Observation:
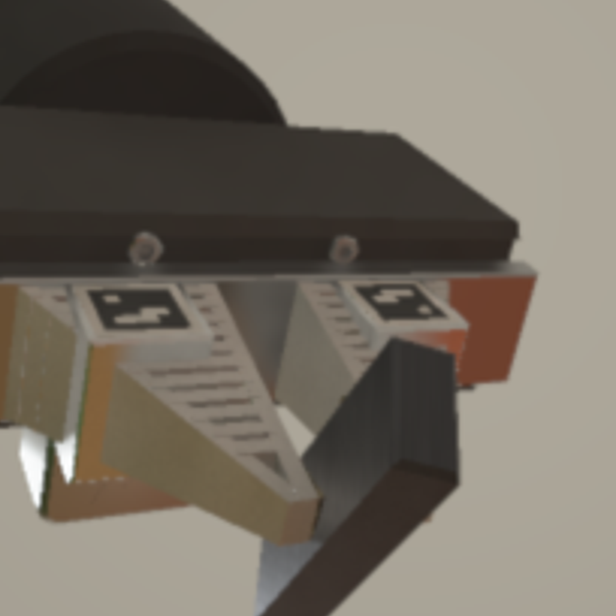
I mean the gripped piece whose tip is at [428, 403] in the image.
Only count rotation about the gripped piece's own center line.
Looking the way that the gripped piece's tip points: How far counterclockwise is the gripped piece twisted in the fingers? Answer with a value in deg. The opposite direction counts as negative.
19.9

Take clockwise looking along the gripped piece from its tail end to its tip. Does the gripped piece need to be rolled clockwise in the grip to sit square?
Yes

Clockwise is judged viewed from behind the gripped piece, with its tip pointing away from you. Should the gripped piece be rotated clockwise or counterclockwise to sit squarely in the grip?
Clockwise

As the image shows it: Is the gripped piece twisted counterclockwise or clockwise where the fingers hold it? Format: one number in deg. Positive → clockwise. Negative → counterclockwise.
19.9

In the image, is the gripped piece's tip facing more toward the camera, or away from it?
Toward
